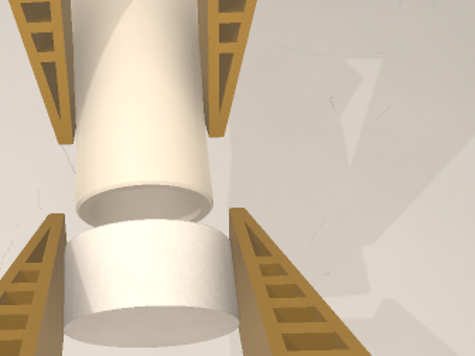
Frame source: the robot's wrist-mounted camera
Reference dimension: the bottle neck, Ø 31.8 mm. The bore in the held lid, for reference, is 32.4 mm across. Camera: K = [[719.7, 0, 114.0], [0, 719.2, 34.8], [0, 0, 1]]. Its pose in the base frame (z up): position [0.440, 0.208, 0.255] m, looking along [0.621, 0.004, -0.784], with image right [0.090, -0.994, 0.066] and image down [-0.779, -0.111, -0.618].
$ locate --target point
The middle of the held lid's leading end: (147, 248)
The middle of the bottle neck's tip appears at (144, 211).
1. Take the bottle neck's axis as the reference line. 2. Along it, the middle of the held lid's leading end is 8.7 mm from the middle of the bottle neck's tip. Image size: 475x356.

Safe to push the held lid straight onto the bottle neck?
Yes. It's lined up and straight, so guide it straight on.
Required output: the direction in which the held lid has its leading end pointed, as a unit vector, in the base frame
[0.99, 0.12, 0.06]
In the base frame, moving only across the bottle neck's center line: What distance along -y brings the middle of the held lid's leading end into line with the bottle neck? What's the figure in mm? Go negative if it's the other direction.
0
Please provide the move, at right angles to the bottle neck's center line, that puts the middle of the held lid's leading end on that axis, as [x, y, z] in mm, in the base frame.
[0.0, 0.1, 0.0]
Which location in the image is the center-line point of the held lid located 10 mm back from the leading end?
(149, 294)
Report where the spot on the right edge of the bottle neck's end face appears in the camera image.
(210, 208)
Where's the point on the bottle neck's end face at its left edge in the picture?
(78, 214)
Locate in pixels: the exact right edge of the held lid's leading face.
(229, 244)
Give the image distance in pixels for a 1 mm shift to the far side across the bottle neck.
1.6
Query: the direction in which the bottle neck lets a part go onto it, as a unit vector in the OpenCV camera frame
[-0.03, -0.82, 0.57]
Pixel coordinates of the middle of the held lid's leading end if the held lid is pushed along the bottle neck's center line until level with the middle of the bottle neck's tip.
(145, 211)
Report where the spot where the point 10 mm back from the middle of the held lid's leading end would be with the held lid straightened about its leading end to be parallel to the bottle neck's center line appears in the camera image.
(149, 294)
